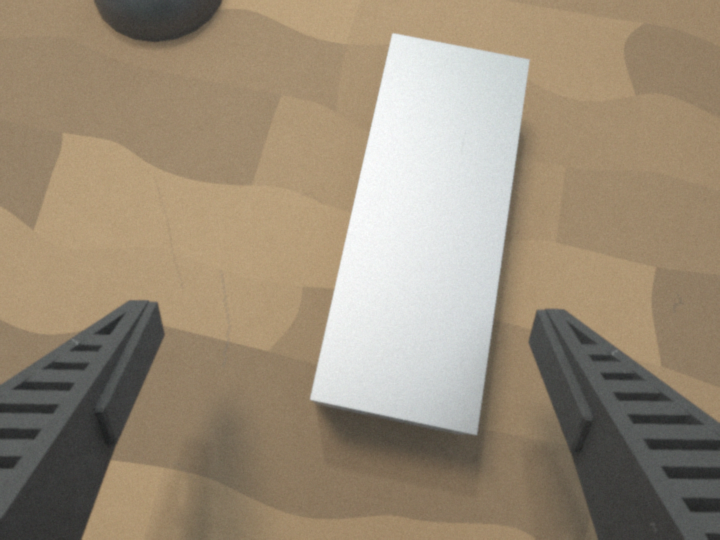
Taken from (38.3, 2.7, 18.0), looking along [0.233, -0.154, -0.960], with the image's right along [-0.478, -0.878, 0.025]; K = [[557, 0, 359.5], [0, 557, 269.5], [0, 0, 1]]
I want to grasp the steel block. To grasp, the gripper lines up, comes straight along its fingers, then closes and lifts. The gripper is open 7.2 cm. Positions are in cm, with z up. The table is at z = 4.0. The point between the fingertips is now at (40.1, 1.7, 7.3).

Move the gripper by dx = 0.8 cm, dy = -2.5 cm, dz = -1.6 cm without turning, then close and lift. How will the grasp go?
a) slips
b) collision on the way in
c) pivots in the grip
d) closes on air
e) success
e
